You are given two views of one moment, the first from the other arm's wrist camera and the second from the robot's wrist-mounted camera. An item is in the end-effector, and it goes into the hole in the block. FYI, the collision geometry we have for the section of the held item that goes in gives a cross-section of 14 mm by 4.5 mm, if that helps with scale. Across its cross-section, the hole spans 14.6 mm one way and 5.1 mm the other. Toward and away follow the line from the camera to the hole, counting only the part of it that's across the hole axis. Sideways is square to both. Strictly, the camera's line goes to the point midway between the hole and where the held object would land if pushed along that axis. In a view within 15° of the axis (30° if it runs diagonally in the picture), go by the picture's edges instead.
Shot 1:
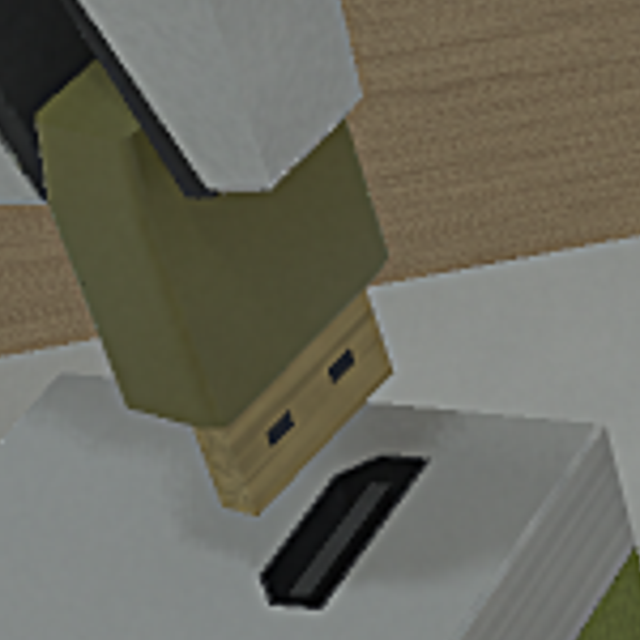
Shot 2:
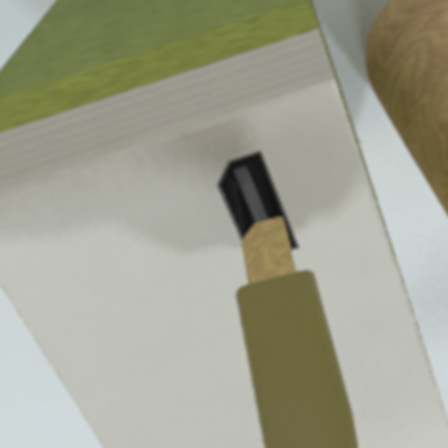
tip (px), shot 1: [298, 438]
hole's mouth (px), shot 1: [337, 529]
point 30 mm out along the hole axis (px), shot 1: [221, 152]
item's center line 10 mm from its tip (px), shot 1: [257, 321]
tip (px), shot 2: [267, 267]
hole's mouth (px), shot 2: [256, 209]
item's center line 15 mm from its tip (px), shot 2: [294, 383]
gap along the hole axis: 8.4 mm
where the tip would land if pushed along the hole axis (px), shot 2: [258, 215]
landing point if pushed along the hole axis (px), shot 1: [329, 538]

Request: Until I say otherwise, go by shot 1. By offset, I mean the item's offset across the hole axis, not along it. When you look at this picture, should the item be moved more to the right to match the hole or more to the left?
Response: right

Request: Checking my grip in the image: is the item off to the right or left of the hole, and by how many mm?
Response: Left, 0.6 mm

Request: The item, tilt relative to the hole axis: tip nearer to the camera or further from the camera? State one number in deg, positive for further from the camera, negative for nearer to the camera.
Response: +4

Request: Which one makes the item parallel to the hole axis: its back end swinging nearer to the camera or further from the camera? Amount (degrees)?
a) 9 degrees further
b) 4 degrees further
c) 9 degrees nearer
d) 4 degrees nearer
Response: b

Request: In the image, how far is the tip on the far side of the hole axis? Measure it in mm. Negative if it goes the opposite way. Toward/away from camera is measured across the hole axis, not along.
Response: -0.7

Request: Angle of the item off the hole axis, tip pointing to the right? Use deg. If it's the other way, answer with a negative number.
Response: +1

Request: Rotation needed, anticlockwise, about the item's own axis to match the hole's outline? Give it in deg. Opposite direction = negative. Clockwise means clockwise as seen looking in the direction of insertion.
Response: +10
